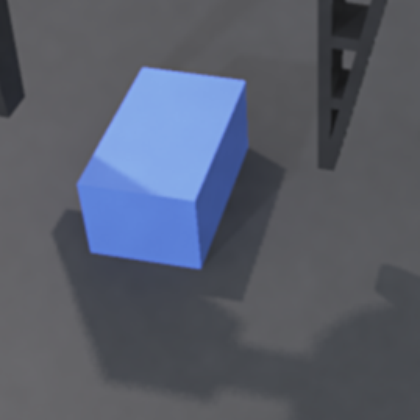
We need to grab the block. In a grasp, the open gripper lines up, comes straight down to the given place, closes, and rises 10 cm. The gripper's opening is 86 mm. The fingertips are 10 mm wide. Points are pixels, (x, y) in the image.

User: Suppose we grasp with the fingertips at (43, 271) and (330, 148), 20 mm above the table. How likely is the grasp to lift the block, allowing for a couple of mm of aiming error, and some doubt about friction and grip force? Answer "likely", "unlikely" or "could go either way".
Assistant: unlikely
